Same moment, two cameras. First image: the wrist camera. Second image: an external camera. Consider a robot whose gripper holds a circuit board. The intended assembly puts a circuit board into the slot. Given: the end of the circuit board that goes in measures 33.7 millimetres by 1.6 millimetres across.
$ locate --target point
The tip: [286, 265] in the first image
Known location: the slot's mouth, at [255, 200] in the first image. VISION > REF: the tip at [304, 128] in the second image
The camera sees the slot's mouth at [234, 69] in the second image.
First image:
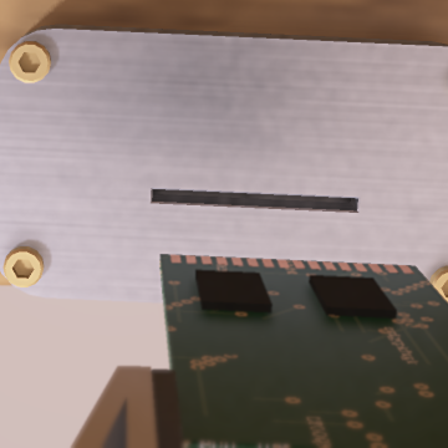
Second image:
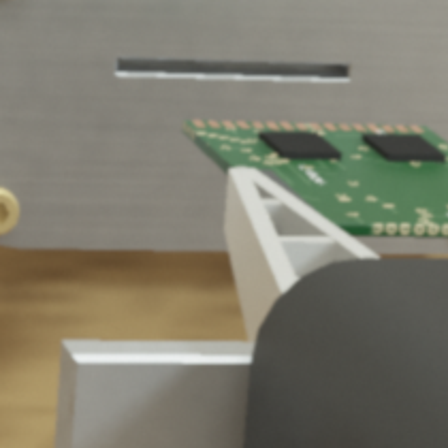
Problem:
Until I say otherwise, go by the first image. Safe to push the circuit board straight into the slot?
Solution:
Yes. It's lined up and straight, so guide it straight in.
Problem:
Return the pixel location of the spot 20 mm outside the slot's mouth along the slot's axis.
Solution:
[270, 230]
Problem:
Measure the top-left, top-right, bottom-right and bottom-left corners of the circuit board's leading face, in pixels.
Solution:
[159, 253], [414, 265], [413, 276], [159, 265]
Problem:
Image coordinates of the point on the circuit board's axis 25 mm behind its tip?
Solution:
[319, 330]
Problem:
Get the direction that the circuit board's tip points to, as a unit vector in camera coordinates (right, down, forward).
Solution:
[0.01, -0.18, 0.98]
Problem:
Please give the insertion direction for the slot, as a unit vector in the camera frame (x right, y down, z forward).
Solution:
[0.01, -0.18, 0.98]
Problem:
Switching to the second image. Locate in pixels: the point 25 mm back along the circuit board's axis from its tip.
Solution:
[355, 171]
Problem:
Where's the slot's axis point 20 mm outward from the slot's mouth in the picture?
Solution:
[269, 99]
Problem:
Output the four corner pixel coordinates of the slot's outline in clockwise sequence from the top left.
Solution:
[117, 58], [349, 65], [348, 79], [116, 73]
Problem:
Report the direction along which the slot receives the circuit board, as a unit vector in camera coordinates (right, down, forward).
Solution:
[-0.26, -0.24, 0.93]
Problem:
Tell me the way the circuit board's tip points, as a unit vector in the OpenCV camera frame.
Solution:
[-0.27, -0.24, 0.93]
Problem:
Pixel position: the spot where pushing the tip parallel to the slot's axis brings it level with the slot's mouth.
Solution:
[235, 69]
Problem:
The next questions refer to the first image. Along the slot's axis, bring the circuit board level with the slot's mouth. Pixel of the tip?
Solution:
[253, 200]
